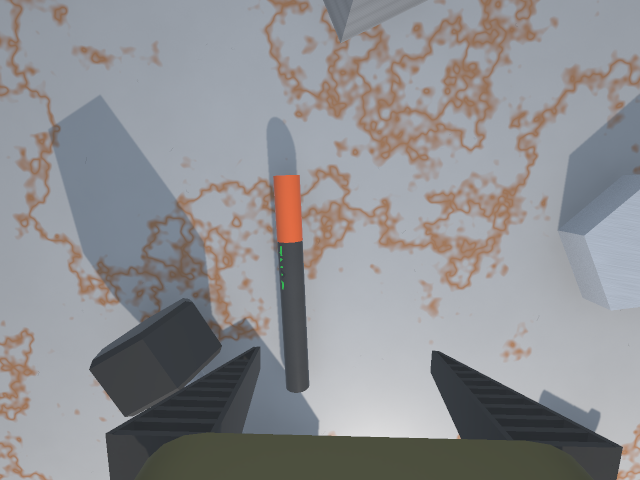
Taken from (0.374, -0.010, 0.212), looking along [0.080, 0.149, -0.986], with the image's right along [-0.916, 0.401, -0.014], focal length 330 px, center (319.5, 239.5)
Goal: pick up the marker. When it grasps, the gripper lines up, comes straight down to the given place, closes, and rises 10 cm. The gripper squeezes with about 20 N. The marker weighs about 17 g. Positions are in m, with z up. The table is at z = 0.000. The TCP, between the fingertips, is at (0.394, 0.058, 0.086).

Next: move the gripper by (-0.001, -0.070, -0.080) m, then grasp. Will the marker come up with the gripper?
Yes.
